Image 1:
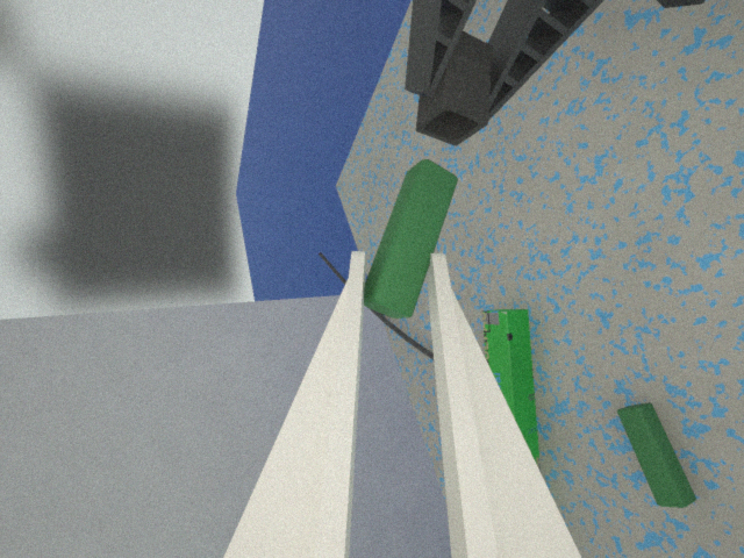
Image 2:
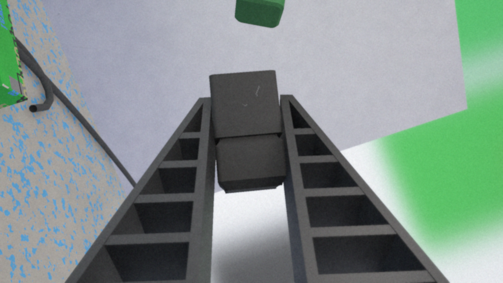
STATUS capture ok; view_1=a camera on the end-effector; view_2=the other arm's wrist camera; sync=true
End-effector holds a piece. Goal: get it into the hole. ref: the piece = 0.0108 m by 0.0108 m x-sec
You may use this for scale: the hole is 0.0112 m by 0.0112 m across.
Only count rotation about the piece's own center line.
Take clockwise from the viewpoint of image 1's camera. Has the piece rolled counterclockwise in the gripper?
no
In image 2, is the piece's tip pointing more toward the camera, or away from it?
toward
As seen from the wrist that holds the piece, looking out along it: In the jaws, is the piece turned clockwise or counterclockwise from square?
clockwise
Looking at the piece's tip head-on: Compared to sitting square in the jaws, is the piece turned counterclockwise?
yes
